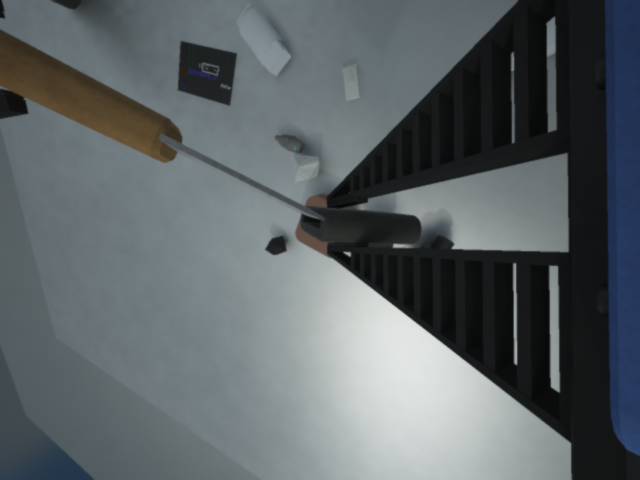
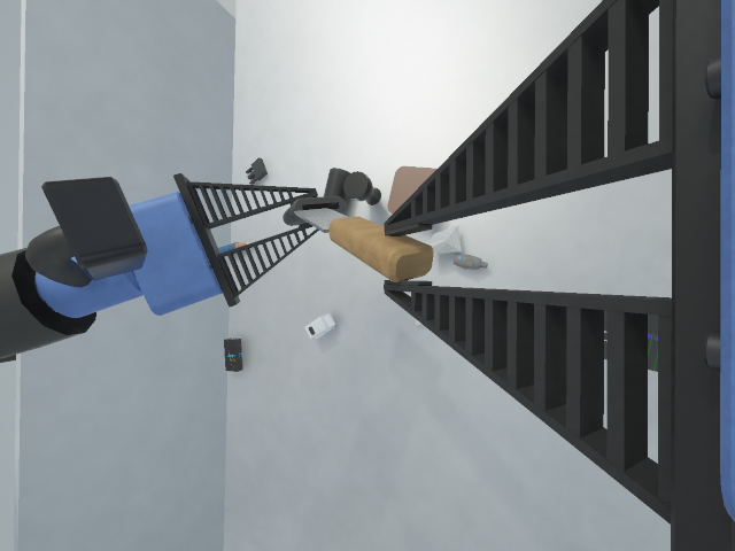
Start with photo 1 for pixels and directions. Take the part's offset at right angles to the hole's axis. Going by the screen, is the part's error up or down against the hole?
The error is up on the screen.
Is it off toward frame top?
Yes
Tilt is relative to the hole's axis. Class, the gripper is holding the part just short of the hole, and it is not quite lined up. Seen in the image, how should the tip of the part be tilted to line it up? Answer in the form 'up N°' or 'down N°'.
up 22°
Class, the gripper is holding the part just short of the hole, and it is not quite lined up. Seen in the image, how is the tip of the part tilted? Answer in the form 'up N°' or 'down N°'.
down 22°
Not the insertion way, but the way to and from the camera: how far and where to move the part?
9.4 mm farther from the camera
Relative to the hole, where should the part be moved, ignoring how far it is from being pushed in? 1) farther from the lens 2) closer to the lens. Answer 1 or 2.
1
